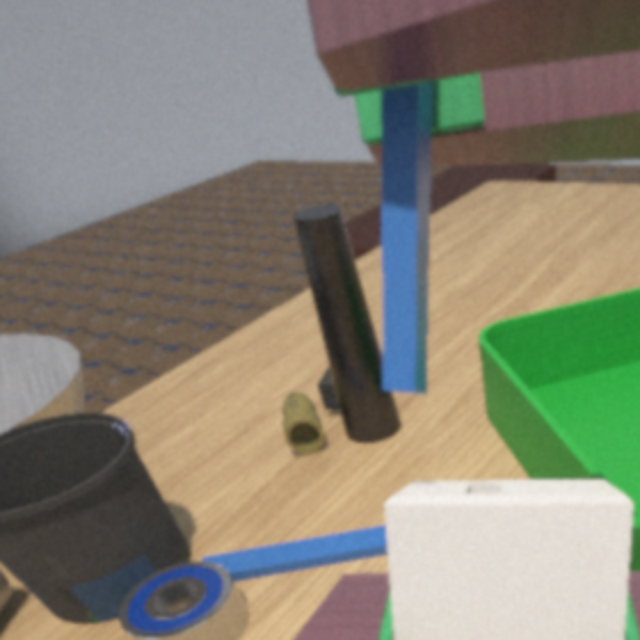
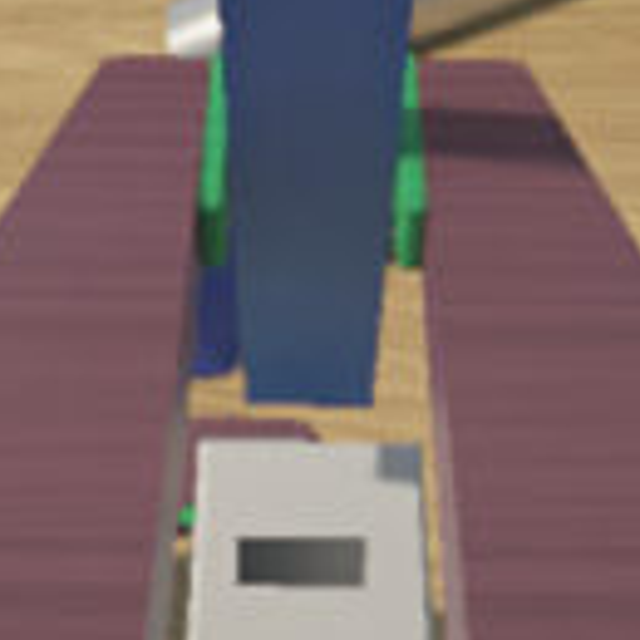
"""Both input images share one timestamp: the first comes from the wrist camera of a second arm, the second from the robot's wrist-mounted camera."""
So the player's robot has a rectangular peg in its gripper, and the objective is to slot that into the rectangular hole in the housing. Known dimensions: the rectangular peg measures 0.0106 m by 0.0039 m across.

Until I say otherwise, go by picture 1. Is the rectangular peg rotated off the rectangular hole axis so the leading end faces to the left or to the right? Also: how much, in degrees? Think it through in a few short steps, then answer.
Leading end at (406, 392)
20 mm back along its center line: (407, 208)
If it were straight, that would be at (395, 207)
The difference has a component of 11.7 px to the right
At about 8.63 px/mm, that's 11.7 / 8.63 = 1.4 mm
Its rear end leans asin(1.4 / 20) = 4° that way, so its leading end points to the left
Answer: 4° left
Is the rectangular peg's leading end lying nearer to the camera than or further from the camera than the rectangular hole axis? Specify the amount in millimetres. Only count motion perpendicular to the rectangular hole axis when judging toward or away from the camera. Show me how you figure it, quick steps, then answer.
Picture 1: leading end at (406, 392), rectangular hole at (484, 488)
Picture 2: leading end at (309, 386), rectangular hole at (302, 561)
Let g be the gap along the axis, d the offset away from picture 1's camera, and s the offset to the right in picture 1
s ≈ -9.8 mm
In picture 1 it looks 12.1 mm out along the axis: 0.99 g + 0.11 d + 0.01 s = 12.1
In picture 2 it looks 0.5 mm across the axis (right is positive): 1.0 d + 0.1 s = 0.5
Solving: g = 12.2 mm, d = 1.5 mm
Answer: 1.5 mm further
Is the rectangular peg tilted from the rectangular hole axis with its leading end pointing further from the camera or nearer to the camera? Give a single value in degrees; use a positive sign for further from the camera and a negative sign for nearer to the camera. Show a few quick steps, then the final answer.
If it were straight, the rectangular peg would be seen about 92° from end-on
It's seen about 91° from end-on
Its rear end leans 92 - 91 = 1° nearer to the camera, so its leading end points further from the camera
Answer: +1
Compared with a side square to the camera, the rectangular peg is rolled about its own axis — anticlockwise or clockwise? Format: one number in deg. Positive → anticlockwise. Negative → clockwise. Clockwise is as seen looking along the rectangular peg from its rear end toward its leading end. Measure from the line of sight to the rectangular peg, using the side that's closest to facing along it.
-10
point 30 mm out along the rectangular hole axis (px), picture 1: (480, 226)
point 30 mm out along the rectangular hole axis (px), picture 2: (303, 372)
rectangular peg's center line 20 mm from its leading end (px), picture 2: (311, 254)
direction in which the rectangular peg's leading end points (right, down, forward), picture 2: [0.00, 0.61, 0.79]
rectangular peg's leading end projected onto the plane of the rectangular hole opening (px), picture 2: (308, 456)
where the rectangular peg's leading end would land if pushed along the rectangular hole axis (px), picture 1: (412, 488)
